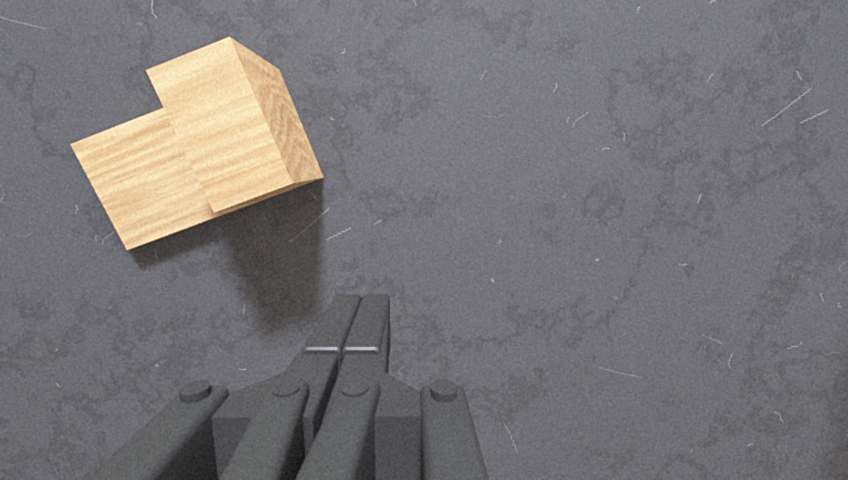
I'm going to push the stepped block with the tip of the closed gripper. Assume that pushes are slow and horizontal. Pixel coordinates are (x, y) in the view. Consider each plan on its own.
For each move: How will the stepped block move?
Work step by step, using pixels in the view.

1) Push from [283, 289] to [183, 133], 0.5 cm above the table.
Center of mass: [226, 145]
Looking along the push, its line passes 2.1 cm left of the center of mass.
Pushing on the left turns it clockwise.
Answer: It slides, and turns clockwise by about 40° (seen from above).

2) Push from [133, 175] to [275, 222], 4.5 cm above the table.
Center of mass: [226, 145]
Looking along the push, its line passes 2.1 cm right of the center of mass.
Pushing on the right turns it counterclockwise.
Answer: It slides, and turns counterclockwise by about 30° (seen from above).

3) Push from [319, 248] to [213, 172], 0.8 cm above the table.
Center of mass: [226, 145]
Looking along the push, its line passes 1.8 cm left of the center of mass.
Pushing on the left turns it clockwise.
Answer: It slides, and turns clockwise by about 20° (seen from above).

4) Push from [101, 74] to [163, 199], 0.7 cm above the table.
Center of mass: [226, 145]
Looking along the push, its line passes 4.7 cm right of the center of mass.
Pushing on the right turns it counterclockwise.
Answer: It slides, and turns counterclockwise by about 45° (seen from above).

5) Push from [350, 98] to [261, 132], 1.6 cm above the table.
Center of mass: [226, 145]
The line of the push goes through the center of mass.
That leaves almost no lever to turn it.
Answer: It slides along with almost no turn.
